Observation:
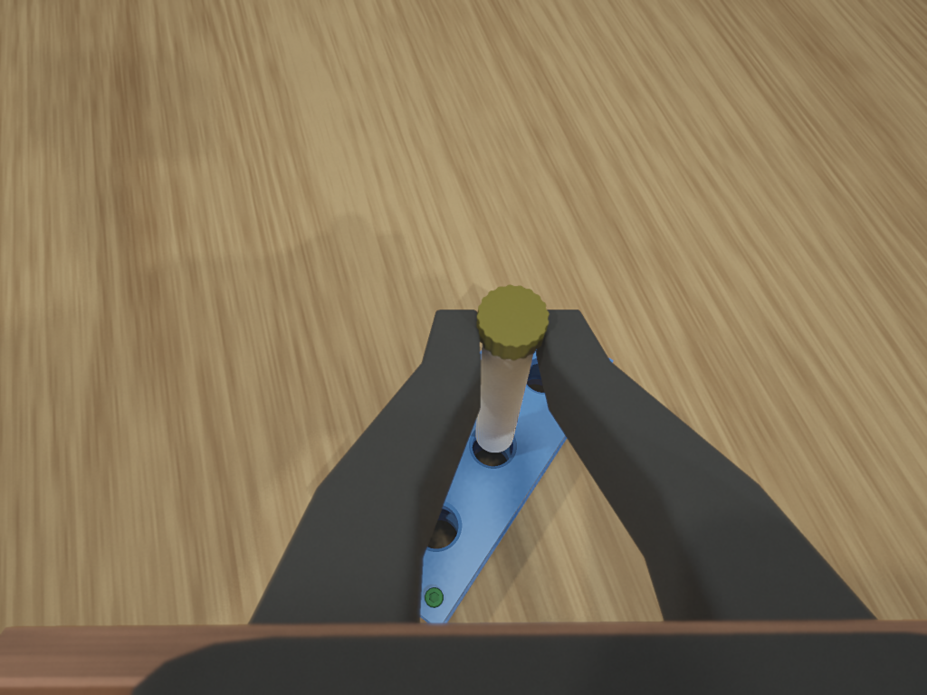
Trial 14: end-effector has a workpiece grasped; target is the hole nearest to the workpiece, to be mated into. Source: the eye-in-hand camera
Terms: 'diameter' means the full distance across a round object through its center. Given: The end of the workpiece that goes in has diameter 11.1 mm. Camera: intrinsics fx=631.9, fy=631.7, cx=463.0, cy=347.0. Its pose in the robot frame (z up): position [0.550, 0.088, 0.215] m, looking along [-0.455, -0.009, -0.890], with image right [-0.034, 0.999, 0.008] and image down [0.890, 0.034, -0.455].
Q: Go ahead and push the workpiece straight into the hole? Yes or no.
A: Yes. It's lined up and straight, so slide it straight in.
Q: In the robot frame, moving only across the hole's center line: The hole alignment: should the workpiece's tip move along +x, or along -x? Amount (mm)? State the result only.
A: 0.4 mm +x
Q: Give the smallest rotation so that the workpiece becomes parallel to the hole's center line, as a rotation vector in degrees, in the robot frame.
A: [0, 0, 0]
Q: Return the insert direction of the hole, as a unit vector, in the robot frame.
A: [0.00, 0.00, -1.00]
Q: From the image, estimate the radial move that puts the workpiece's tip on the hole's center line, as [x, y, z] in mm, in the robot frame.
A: [0.4, -0.1, 0.0]
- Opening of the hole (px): (492, 445)
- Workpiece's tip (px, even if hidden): (494, 435)
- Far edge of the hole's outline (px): (495, 425)
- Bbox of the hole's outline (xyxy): [472, 425, 513, 465]
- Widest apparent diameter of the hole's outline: 41 px
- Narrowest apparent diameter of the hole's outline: 39 px
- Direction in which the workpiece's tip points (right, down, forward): [-0.01, 0.46, 0.89]
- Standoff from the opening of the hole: 7.8 mm
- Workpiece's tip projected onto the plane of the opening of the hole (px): (493, 443)
